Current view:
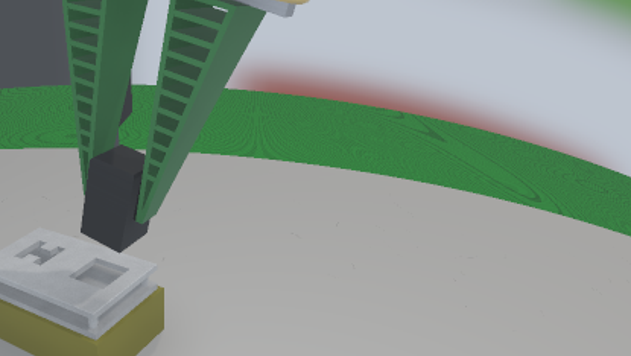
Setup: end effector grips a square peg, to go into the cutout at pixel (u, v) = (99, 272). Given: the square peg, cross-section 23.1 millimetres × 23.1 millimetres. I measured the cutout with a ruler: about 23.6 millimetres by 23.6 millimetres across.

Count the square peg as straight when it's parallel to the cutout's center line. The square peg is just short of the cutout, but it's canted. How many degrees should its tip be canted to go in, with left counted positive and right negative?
-10.4°
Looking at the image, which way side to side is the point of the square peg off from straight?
Left
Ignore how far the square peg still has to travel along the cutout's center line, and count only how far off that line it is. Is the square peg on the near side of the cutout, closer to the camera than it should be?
Yes
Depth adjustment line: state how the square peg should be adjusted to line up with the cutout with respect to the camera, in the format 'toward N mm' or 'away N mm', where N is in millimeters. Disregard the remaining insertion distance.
away 16 mm
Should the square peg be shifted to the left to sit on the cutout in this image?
Yes
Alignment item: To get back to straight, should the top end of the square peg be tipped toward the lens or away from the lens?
The top end should be tipped 8.4° away from the lens.
